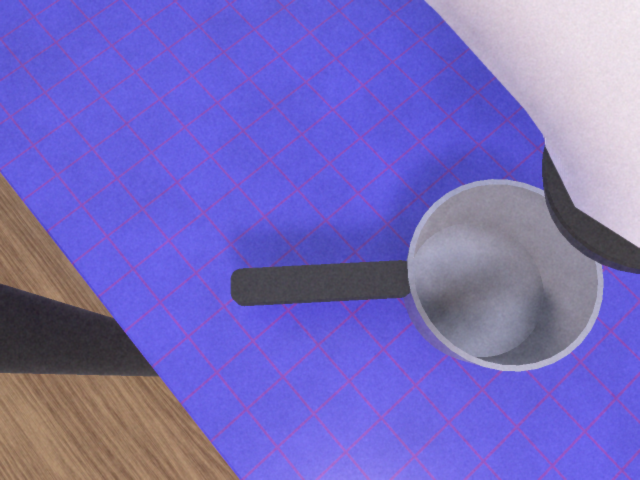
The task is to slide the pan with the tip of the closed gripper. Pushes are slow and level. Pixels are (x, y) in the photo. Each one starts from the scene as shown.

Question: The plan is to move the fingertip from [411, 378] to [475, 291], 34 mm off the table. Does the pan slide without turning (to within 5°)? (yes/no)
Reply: yes

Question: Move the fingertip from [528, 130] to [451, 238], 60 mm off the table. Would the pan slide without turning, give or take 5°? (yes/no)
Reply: no

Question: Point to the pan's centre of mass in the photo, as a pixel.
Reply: [475, 282]

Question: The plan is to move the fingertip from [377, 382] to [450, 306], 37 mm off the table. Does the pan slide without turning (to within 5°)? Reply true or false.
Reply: true
